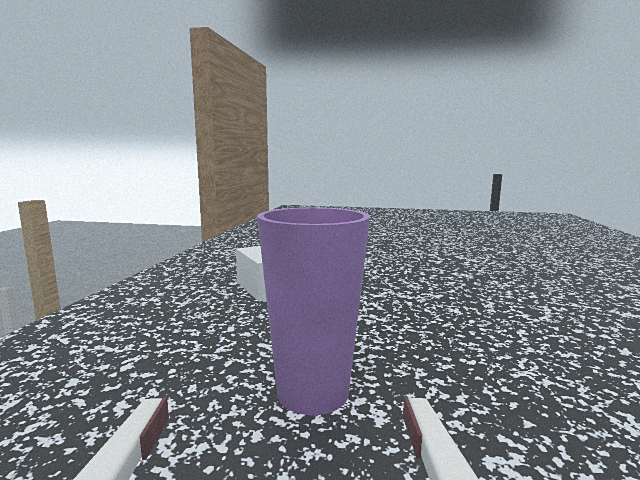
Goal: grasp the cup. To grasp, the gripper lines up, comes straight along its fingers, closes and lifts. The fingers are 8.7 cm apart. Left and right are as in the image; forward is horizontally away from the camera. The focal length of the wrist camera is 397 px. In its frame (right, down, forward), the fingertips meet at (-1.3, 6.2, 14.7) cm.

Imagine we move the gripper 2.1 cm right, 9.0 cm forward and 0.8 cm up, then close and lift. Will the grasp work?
Yes

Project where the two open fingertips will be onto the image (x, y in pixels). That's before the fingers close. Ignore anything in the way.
(260, 298) and (408, 298)

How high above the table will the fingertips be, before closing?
6.4 cm

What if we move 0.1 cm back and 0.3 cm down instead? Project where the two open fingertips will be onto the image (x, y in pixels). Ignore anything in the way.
(167, 416) and (403, 415)

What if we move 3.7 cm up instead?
(160, 314) and (408, 314)

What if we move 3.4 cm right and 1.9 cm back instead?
(251, 444) and (518, 443)
